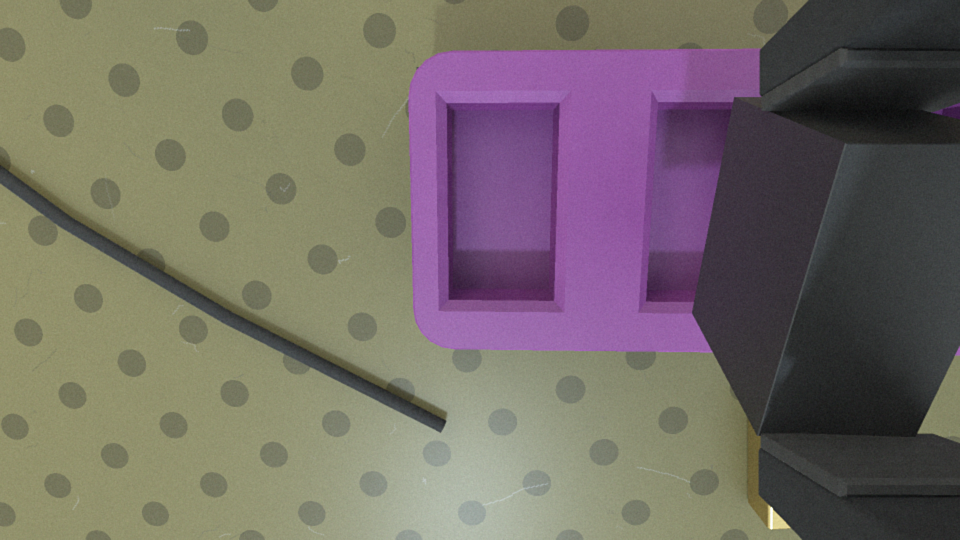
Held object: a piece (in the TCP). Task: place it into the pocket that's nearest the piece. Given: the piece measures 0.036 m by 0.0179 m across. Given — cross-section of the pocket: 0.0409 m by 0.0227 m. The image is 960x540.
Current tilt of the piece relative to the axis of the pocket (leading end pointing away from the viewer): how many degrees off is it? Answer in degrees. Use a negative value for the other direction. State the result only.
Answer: 1
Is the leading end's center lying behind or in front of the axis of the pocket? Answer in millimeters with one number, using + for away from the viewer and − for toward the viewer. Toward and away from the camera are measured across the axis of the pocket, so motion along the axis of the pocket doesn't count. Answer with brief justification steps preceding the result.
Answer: Leading end at (769, 216), pocket at (711, 206)
Gap along the axis ≈ 23.3 mm
Pushed straight in, it lands at (708, 207)
Its miss has a component of 2.3 px toward the viewer
Scale that way ≈ 4.96 px/mm
Offset = 2.3 / 4.96 = 0.5 mm
Final answer: -0.5
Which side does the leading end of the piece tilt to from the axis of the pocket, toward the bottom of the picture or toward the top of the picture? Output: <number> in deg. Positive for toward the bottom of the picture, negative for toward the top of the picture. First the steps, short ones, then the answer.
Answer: Leading end at (769, 216)
20 mm back along its center line: (836, 273)
If it were straight, that would be at (857, 229)
The difference has a component of 47.9 px toward the bottom of the picture
At about 8.42 px/mm, that's 47.9 / 8.42 = 5.7 mm
Its rear end leans asin(5.7 / 20) = 17° that way, so its leading end points toward the top of the picture
Final answer: -17
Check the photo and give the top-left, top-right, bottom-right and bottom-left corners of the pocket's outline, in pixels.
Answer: (661, 100), (779, 100), (758, 304), (648, 303)
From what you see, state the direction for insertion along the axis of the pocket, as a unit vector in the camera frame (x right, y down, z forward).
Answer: [0.03, -0.18, 0.98]
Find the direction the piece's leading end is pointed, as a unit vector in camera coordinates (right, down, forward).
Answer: [0.09, -0.45, 0.89]
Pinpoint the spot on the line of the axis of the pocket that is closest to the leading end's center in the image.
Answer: (772, 214)
